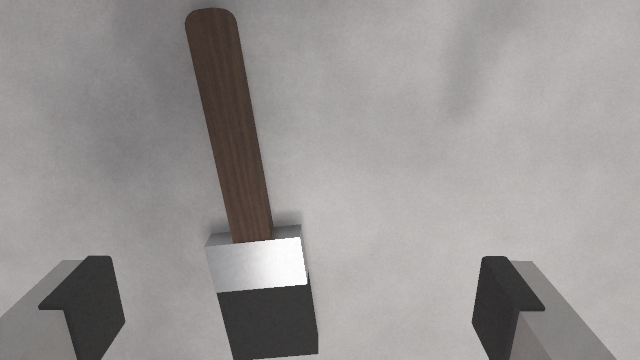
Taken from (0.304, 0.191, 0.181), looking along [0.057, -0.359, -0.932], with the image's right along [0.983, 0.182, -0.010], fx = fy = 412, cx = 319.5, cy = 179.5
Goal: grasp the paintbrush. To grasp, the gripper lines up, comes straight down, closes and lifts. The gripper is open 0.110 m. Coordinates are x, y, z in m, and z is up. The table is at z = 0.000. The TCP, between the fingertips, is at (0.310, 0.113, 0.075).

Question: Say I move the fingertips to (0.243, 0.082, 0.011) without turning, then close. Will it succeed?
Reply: No.

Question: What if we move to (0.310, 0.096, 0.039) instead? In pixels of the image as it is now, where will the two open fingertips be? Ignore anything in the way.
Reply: (160, 270) and (431, 270)
